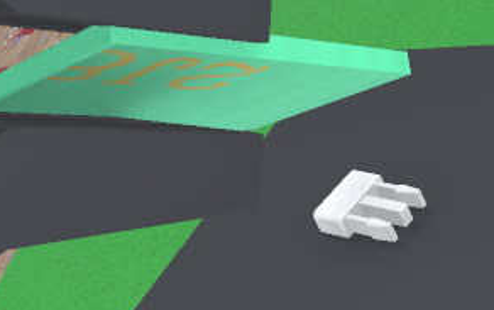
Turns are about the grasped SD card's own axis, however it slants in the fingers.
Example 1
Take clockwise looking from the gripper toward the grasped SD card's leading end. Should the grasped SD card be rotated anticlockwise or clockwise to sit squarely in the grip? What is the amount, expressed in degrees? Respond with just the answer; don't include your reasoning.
Clockwise, 18°

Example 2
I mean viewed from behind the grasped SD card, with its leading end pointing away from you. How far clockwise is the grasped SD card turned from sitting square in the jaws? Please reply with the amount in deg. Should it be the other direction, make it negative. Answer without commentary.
-18

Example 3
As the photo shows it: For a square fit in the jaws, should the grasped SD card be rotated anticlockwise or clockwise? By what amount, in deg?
Clockwise, 18°

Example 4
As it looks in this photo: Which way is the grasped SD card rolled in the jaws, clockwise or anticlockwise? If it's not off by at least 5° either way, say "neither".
Anticlockwise

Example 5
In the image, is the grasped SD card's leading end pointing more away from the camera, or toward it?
Away
